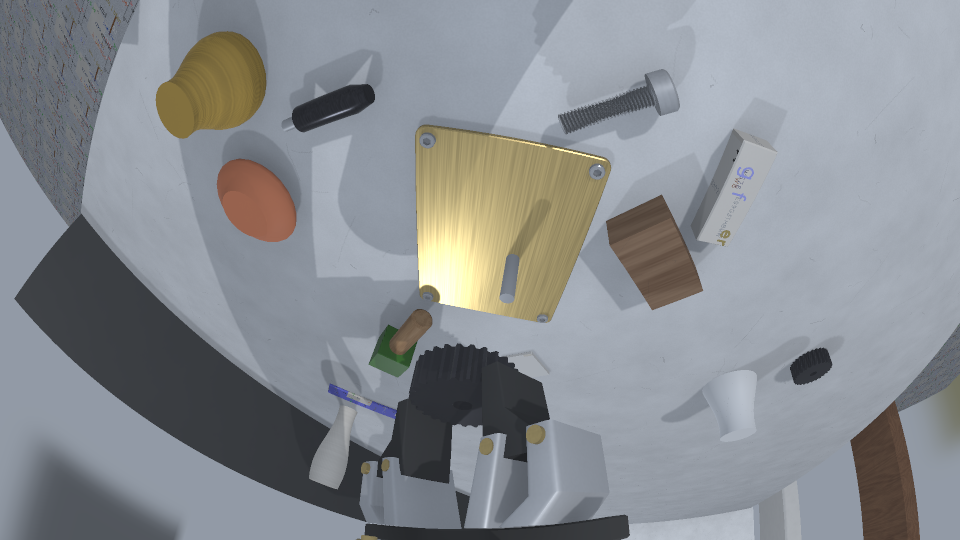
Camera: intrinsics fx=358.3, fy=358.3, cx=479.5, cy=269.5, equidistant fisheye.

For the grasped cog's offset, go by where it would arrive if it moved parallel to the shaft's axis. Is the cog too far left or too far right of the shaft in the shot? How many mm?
Left, 10.0 mm

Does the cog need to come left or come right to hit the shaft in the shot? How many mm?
Right, 10.0 mm

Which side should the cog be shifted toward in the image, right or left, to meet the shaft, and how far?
Right, 10.0 mm

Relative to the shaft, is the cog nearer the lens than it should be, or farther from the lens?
Nearer

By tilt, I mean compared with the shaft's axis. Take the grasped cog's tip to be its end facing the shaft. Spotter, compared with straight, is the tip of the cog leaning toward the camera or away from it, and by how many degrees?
Away from the camera, 5°

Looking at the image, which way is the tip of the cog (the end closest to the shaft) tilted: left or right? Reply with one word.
left

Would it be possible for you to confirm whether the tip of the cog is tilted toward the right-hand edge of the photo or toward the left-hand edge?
It is tilted toward the left-hand edge.

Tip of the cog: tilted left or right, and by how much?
Left by 4°
